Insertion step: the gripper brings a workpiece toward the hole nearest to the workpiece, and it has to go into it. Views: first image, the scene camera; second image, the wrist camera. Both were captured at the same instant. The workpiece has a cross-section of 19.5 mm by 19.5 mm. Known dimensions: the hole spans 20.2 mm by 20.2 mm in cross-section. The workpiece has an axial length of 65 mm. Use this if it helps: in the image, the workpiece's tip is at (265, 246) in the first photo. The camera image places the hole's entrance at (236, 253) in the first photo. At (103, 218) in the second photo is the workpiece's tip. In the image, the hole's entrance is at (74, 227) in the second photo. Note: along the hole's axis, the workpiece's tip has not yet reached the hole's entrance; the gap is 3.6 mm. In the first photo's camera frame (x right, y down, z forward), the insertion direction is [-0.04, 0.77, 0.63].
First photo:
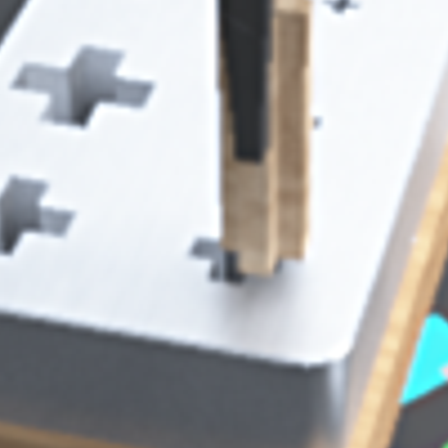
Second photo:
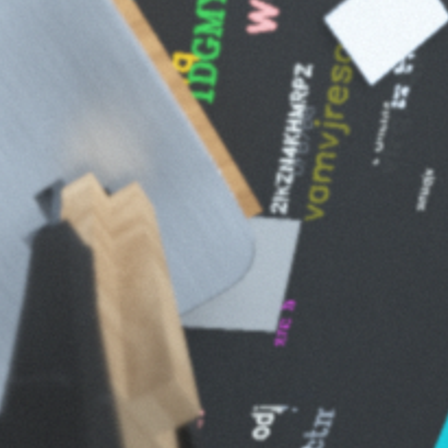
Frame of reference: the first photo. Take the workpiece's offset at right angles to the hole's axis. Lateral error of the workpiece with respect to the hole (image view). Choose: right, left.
Right

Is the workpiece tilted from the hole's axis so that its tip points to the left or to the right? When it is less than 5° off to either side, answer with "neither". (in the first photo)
neither

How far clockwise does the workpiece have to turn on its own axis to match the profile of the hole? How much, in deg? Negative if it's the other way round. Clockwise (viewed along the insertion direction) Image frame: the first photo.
0

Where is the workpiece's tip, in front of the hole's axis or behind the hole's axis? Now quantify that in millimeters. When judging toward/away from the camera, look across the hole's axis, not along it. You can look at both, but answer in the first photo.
In front, 1.9 mm
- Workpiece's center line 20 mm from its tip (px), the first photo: (265, 174)
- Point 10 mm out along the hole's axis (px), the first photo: (236, 217)
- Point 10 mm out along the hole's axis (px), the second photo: (74, 247)
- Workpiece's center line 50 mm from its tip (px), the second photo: (113, 361)
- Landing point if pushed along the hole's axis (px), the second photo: (102, 211)
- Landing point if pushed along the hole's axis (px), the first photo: (265, 258)
